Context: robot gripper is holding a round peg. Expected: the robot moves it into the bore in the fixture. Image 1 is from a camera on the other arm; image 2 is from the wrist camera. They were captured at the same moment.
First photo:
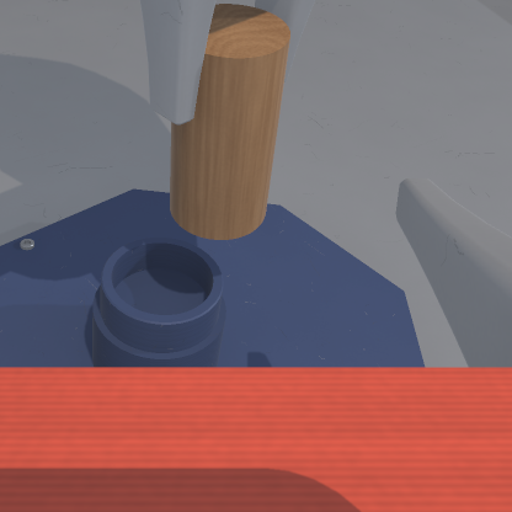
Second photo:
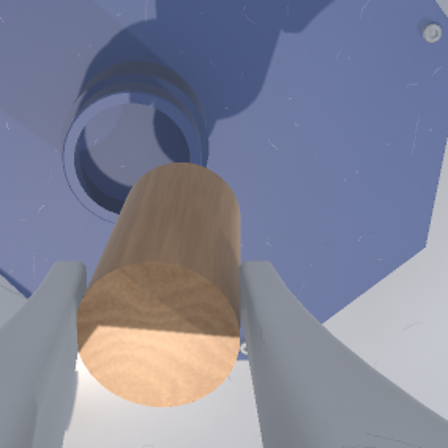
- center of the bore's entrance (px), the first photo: (162, 276)
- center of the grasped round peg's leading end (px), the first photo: (217, 206)
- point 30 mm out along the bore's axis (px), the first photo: (171, 187)
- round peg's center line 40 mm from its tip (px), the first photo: (228, 69)
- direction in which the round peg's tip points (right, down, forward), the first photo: [-0.04, 0.78, 0.62]
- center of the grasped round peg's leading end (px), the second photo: (181, 219)
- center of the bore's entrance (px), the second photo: (132, 161)
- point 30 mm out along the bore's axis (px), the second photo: (123, 204)
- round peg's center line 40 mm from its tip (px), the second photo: (162, 307)
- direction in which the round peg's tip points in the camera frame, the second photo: [0.10, -0.39, 0.91]
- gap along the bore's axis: 22.4 mm
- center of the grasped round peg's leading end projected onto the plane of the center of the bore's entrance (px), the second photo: (181, 186)
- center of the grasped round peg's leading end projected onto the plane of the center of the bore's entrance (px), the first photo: (208, 270)
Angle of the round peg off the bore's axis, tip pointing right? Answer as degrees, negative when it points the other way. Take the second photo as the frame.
5
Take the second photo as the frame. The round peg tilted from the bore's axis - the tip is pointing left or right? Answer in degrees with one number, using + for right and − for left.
5
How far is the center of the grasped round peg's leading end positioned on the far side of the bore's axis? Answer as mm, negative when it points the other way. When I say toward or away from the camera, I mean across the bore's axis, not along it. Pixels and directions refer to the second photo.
5.0
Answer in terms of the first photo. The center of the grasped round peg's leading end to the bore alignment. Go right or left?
left
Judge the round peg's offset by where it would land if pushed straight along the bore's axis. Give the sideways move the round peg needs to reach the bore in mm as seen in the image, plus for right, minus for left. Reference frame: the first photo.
-12.1 mm
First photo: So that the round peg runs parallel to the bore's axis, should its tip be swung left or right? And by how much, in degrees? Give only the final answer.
left, 3°
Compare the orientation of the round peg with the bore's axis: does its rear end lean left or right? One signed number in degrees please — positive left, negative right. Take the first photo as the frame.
3
